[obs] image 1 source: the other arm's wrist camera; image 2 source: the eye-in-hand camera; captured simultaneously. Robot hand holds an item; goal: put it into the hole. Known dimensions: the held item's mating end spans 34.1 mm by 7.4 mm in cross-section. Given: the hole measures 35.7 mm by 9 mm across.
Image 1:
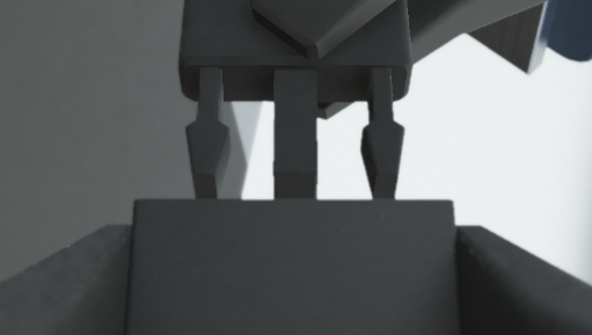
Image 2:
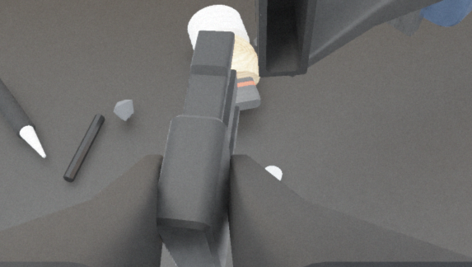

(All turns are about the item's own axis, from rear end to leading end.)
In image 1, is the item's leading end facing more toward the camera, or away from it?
toward

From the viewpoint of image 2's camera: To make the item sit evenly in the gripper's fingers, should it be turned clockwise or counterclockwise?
clockwise

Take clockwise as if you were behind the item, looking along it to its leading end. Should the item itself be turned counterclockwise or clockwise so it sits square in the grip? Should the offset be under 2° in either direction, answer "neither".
clockwise

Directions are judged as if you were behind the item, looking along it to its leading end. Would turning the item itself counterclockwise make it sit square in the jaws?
no
